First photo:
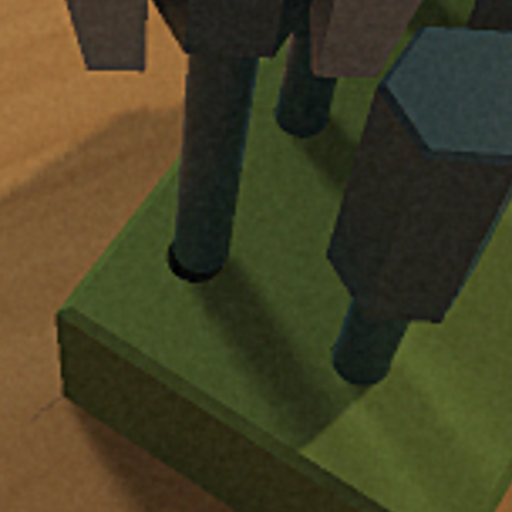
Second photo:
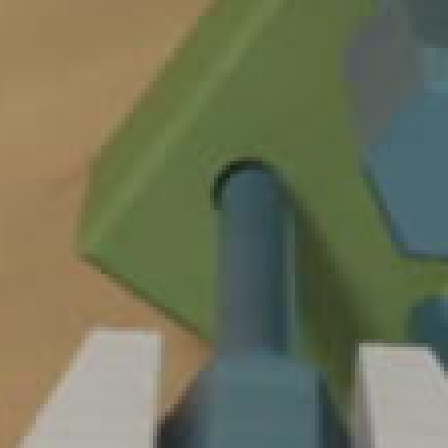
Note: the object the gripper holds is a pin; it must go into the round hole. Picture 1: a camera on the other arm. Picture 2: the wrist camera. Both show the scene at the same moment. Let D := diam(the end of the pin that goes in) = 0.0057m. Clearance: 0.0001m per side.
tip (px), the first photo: (201, 247)
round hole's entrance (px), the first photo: (195, 257)
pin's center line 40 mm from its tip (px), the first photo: (228, 15)
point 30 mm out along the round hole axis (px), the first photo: (213, 94)
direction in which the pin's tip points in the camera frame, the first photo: [0.02, 0.47, 0.88]
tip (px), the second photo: (255, 200)
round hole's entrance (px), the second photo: (248, 194)
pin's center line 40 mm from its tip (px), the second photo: (255, 421)
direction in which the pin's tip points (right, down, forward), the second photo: [0.05, -0.35, 0.94]
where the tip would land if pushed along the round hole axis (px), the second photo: (255, 192)
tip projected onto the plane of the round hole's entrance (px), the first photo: (200, 255)
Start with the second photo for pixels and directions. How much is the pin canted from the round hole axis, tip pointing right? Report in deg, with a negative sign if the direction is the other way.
0
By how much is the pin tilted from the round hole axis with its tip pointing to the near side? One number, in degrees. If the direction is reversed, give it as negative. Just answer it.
1
